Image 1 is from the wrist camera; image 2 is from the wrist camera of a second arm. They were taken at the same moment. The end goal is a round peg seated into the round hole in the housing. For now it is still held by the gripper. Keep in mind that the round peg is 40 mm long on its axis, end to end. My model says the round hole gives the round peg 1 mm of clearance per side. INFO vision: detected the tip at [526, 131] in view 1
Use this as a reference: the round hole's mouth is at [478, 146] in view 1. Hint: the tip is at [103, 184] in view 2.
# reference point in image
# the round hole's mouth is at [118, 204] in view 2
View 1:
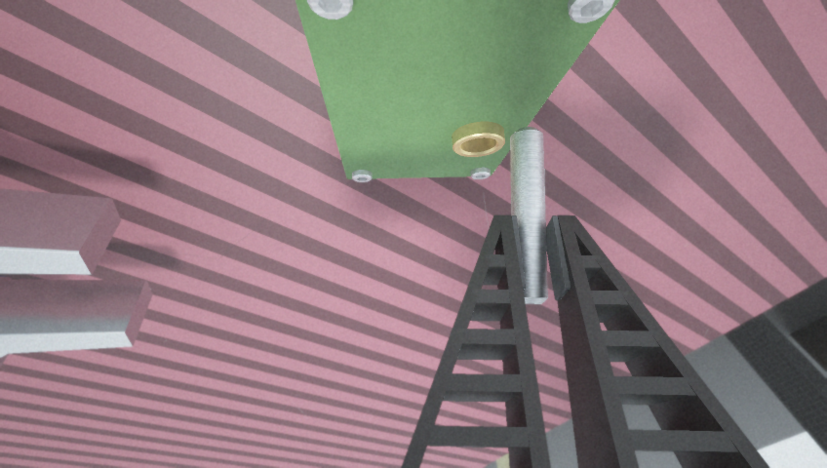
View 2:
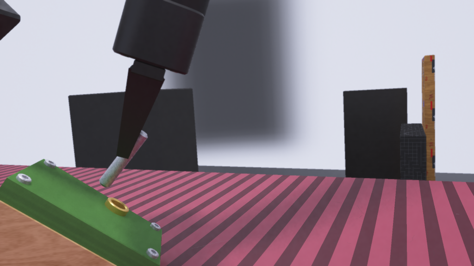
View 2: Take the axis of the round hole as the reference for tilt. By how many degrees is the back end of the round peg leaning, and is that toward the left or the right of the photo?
3°, toward the right.
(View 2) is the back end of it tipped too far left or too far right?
right
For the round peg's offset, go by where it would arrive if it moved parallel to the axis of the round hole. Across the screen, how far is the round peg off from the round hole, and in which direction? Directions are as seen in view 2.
13.8 mm to the left
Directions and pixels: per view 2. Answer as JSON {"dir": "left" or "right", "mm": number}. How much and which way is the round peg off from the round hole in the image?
{"dir": "left", "mm": 13.8}
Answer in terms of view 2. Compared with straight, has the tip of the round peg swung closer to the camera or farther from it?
farther
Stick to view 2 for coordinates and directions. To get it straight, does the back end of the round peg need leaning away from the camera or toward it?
Away from the camera
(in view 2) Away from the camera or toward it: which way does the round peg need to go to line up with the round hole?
toward
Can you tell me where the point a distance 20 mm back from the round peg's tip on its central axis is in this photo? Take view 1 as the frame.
[528, 214]
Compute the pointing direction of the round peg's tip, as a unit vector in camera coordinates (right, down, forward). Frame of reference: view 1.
[0.03, -0.99, 0.16]
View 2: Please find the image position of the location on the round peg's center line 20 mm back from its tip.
[123, 158]
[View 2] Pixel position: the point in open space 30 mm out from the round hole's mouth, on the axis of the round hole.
[148, 161]
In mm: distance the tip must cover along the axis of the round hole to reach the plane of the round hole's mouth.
2.6 mm
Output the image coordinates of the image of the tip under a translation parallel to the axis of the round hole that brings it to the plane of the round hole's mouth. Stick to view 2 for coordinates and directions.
[100, 188]
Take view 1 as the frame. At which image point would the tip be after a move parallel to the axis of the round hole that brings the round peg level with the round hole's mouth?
[525, 121]
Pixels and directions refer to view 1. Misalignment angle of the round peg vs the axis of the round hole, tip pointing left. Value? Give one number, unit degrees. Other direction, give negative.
-5
